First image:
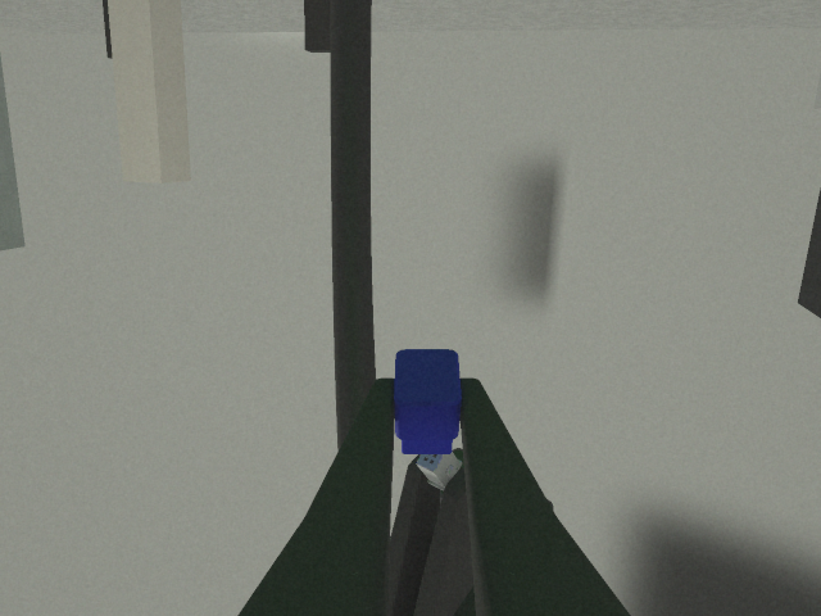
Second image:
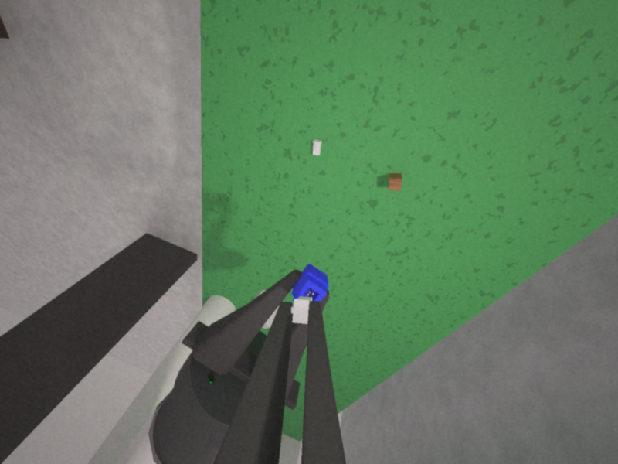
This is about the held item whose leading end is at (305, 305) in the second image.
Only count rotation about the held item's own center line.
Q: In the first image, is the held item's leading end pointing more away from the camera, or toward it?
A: toward
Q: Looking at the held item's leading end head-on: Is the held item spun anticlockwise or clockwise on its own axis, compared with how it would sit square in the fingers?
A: anticlockwise
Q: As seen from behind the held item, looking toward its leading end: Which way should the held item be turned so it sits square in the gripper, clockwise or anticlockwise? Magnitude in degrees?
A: 6 degrees anticlockwise
